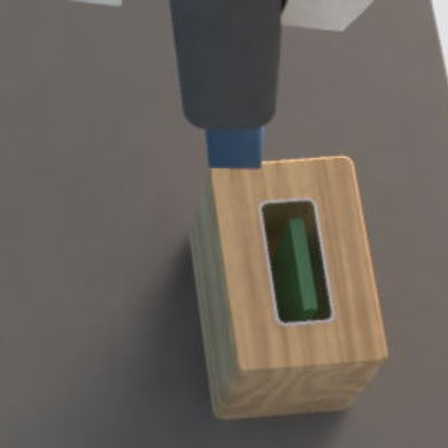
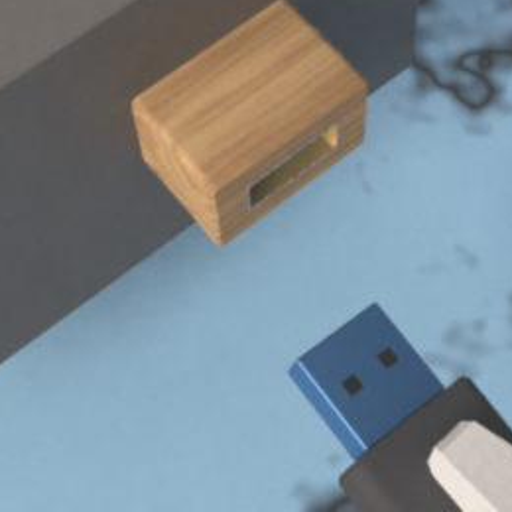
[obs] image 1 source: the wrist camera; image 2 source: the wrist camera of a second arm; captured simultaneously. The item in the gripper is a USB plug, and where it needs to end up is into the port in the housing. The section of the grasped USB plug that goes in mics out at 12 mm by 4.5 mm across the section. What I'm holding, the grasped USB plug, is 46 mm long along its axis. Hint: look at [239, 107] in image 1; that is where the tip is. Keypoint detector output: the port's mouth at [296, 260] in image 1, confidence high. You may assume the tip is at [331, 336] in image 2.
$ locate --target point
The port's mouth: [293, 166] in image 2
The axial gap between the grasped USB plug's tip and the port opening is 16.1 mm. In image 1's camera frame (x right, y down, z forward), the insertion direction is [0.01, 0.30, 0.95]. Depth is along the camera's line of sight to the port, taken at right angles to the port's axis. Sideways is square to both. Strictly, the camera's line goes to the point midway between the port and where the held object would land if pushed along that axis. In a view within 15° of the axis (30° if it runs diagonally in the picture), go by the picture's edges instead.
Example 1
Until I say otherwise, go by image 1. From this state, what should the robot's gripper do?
Tilt the USB plug's rear end 9 degrees right and 4 degrees away from the camera, pivoting on its tip. Turn it 12 degrees counterclockwise, as seen from its rear end. Move the USB plug 0.98 cm right and 0.38 cm toward the camera. Then push it straight in.
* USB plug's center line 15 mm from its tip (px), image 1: [235, 6]
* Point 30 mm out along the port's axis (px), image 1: [377, 95]
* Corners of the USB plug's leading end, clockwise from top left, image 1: [219, 46], [271, 47], [261, 170], [208, 169]
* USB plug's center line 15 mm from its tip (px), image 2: [419, 448]
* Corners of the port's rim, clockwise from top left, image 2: [248, 187], [336, 123], [336, 145], [250, 208]
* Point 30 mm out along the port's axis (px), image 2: [477, 365]
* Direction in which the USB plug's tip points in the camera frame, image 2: [-0.61, -0.74, 0.30]
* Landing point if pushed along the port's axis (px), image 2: [241, 233]
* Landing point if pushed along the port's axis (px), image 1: [214, 193]
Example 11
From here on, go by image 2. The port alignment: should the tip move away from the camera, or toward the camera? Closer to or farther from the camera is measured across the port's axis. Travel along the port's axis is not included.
Toward
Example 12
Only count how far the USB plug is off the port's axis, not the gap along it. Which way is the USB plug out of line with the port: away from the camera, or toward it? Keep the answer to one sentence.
It is out of line away from the camera.
